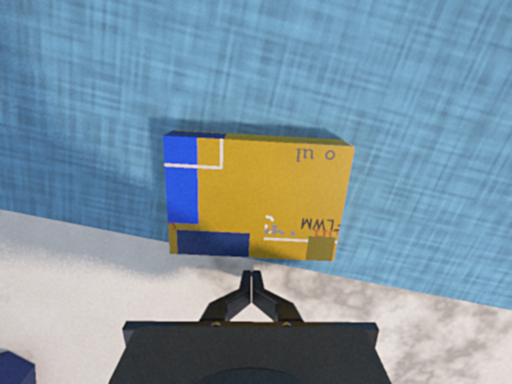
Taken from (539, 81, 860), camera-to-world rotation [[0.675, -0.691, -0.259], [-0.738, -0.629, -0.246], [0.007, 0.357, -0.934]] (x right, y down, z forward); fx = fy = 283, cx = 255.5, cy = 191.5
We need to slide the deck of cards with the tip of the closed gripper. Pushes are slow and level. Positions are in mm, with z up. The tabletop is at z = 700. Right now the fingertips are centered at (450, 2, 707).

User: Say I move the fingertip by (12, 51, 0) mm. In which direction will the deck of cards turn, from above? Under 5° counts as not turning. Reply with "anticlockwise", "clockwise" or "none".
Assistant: clockwise
